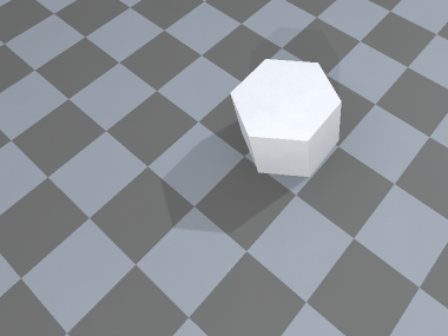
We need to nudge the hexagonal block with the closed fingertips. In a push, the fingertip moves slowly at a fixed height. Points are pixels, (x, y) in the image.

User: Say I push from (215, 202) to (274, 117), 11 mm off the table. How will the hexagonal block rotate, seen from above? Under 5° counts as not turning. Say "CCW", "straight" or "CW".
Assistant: CW
